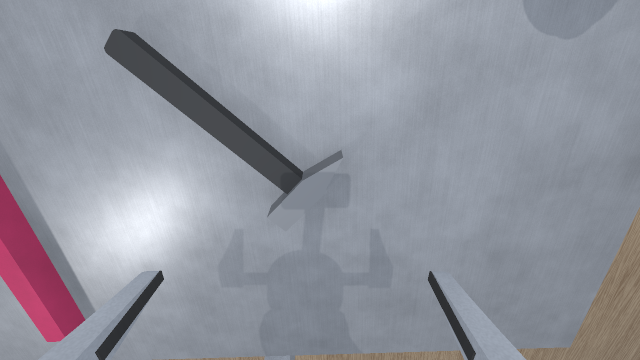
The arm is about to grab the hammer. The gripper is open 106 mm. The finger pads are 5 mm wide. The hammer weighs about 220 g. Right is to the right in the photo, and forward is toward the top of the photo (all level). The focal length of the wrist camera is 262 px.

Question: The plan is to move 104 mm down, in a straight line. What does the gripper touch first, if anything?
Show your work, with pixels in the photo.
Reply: Path of the gripper's tip: (295, 274) to (307, 175)
Height above the table: 121 mm to 17 mm
Nothing is in the way.
Answer: Nothing

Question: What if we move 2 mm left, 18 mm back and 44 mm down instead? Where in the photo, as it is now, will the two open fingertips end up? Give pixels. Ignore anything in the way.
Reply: (208, 243) and (391, 243)

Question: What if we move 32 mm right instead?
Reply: (241, 274) and (507, 275)

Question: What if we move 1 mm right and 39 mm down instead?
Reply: (205, 221) and (403, 222)

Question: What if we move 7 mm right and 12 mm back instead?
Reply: (187, 297) and (441, 297)

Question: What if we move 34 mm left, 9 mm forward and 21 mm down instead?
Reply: (109, 226) and (339, 227)

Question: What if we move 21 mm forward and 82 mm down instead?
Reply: (224, 158) and (386, 158)

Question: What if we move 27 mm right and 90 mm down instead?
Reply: (269, 183) and (418, 183)
